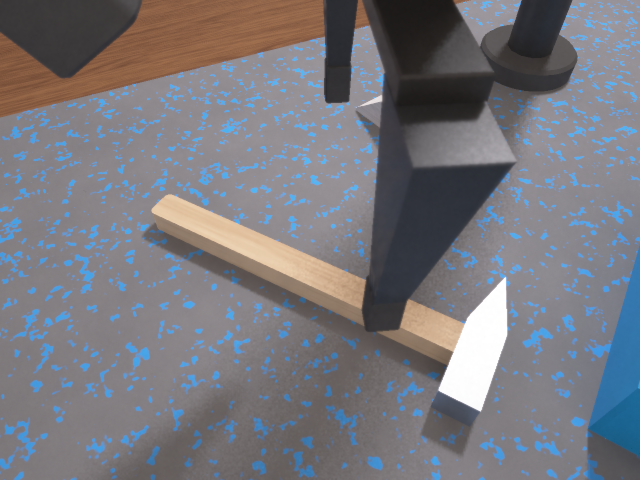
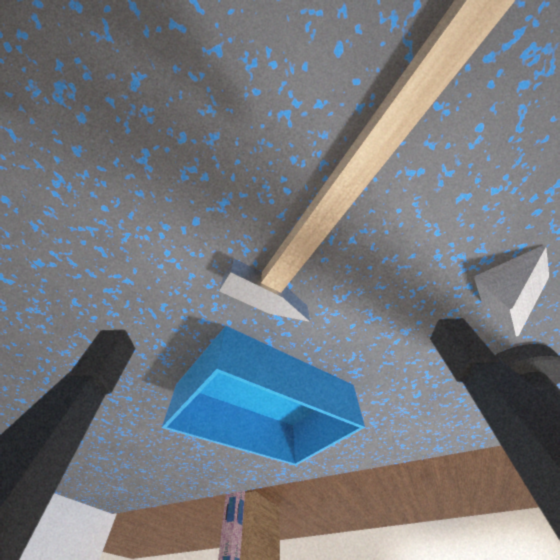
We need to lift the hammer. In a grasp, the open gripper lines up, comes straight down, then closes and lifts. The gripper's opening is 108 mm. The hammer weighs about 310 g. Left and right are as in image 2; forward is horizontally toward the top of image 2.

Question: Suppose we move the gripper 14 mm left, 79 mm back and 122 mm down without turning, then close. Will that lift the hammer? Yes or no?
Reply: Yes

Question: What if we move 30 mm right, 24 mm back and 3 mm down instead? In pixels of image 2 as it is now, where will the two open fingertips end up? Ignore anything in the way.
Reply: (223, 372) and (479, 363)

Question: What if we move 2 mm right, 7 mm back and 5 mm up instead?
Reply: (136, 364) and (437, 354)
